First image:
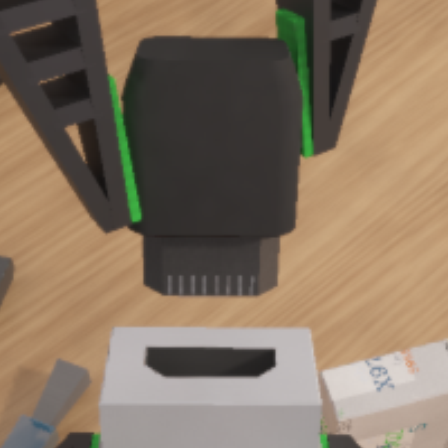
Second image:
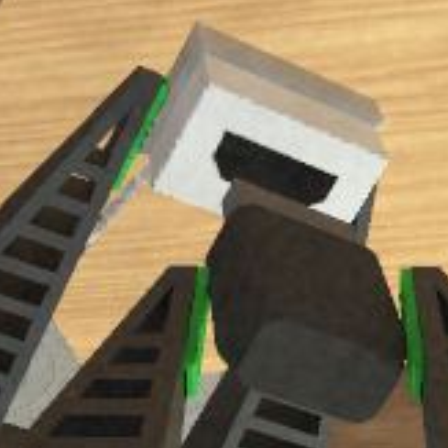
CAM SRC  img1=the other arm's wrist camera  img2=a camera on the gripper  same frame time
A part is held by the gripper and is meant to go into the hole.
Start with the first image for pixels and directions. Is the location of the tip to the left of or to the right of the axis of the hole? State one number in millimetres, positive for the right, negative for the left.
0
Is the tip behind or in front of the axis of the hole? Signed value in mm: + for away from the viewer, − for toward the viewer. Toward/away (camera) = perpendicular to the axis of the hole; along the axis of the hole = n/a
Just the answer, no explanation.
0
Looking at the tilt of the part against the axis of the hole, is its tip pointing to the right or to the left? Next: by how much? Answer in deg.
0 degrees
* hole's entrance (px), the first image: (210, 362)
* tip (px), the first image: (210, 284)
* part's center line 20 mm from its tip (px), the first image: (211, 171)
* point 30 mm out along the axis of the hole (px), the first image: (212, 204)
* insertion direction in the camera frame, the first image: [-0.01, 0.86, 0.51]
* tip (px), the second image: (282, 220)
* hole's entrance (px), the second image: (272, 174)
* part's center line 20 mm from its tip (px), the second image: (300, 290)
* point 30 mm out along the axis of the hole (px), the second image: (295, 269)
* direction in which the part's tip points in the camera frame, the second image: [-0.16, -0.39, 0.91]
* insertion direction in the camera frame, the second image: [-0.16, -0.39, 0.91]
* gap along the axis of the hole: 16 mm
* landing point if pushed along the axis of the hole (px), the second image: (271, 174)
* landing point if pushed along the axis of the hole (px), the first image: (210, 362)
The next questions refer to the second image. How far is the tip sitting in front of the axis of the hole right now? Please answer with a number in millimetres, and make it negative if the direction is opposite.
0
